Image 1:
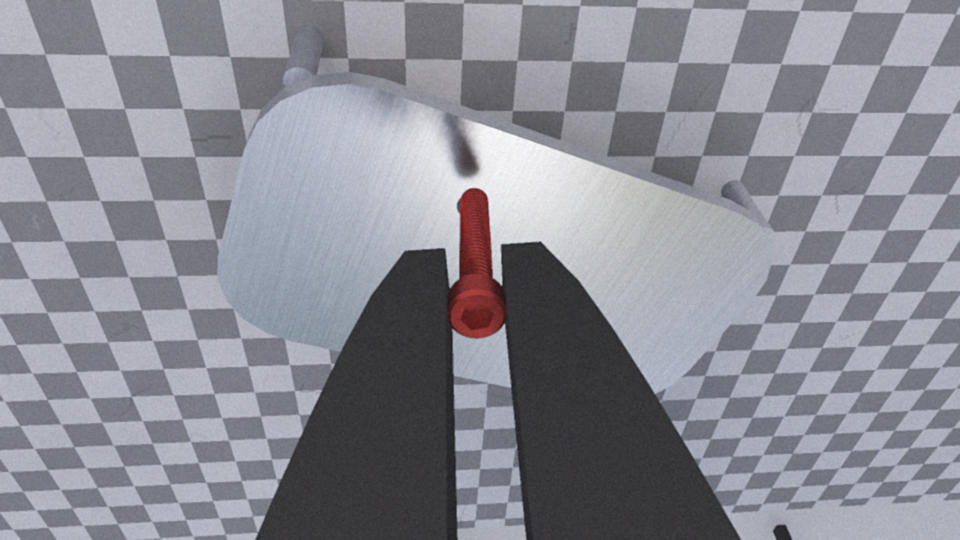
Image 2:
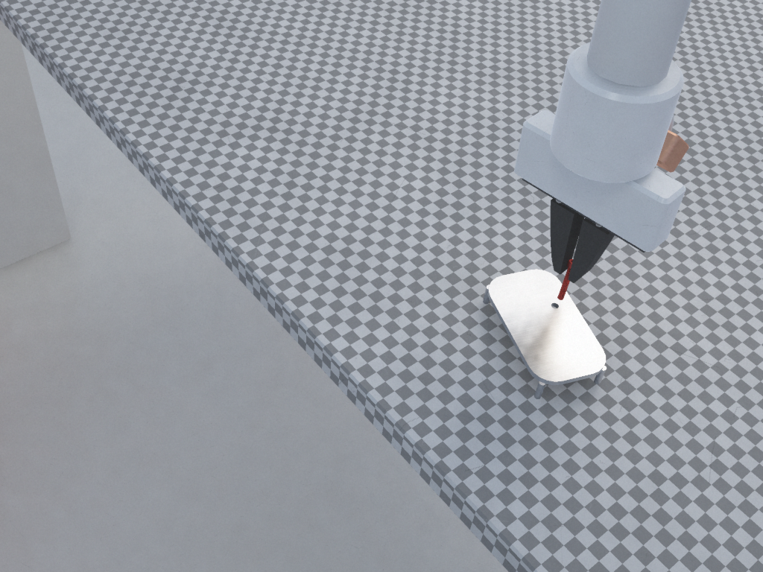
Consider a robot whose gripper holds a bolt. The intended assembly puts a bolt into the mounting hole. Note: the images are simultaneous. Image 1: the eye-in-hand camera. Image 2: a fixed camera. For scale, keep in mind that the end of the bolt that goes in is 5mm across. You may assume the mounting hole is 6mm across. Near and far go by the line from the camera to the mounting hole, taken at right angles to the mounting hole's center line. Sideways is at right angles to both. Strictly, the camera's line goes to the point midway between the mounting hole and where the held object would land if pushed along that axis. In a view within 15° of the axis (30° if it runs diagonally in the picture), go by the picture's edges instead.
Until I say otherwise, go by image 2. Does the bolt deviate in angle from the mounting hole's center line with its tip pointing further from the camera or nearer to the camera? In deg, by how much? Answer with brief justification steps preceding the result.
Tip at [560, 298]
20 mm back along its center line: [567, 278]
If it were straight, that would be at [566, 280]
The difference has a component of 3.6 px further from the camera
At about 0.92 px/mm, that's 3.6 / 0.92 = 3.9 mm
Its rear end leans asin(3.9 / 20) = 11° that way, so its tip points nearer to the camera
Final answer: 11 degrees nearer

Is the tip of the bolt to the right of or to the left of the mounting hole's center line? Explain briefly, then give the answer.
Tip at [560, 298], mounting hole at [554, 305]
Gap along the axis ≈ 5.0 mm
Pushed straight in, it lands at [558, 302]
Its miss has a component of 2.8 px to the right
Scale that way ≈ 1.31 px/mm
Offset = 2.8 / 1.31 = 2.1 mm
Final answer: right

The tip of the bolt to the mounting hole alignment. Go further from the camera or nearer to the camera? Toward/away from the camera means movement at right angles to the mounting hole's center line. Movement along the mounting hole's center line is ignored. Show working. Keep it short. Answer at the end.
Image 2: tip at [560, 298], mounting hole at [554, 305]
Image 1: tip at [474, 199], mounting hole at [472, 205]
Let g be the gap along the axis, d the offset away from image 2's camera, and s the offset to the right in image 2
s ≈ 2.1 mm
In image 2 it looks 6.7 mm out along the axis: 0.69 g + 0.72 d = 6.7
In image 1 it looks -1.0 mm out along the axis: 0.59 g - 0.75 d - 0.29 s = -1.0
Solving: g = 5.0 mm, d = 4.5 mm
Final answer: nearer

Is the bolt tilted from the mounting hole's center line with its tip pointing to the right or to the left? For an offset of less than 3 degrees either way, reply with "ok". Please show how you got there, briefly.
Tip at [560, 298]
20 mm back along its center line: [567, 278]
If it were straight, that would be at [566, 280]
The difference has a component of 0.6 px to the right
At about 1.34 px/mm, that's 0.6 / 1.34 = 0.4 mm
Its rear end leans asin(0.4 / 20) = 1° that way, so its tip points to the left
Final answer: ok
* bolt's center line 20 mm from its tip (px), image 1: [475, 257]
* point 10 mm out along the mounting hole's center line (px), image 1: [477, 239]
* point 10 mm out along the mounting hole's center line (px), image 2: [557, 297]
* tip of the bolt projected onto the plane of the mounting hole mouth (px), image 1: [472, 183]
